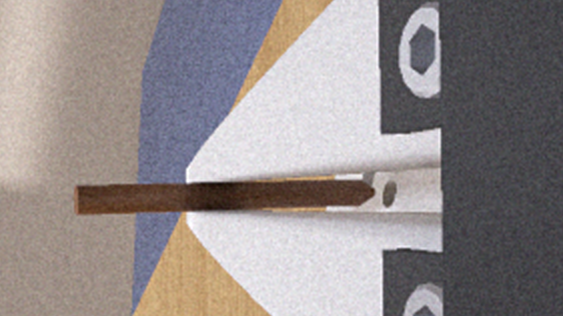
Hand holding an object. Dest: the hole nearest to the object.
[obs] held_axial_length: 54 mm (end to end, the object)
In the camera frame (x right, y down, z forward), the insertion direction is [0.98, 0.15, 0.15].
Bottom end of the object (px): (373, 192)
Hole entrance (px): (389, 193)
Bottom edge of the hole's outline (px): (386, 208)
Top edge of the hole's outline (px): (392, 179)
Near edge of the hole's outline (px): (396, 194)
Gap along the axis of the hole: 2.5 mm
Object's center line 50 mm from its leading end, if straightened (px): (97, 146)
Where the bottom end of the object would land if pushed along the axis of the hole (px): (386, 194)
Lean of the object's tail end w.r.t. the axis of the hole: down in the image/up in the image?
Down
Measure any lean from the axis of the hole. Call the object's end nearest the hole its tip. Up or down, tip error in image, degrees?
Up 10°
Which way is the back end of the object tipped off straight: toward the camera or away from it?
The back end is tipped toward the camera.
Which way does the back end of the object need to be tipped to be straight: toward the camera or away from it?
The back end needs to be tipped away from the camera.
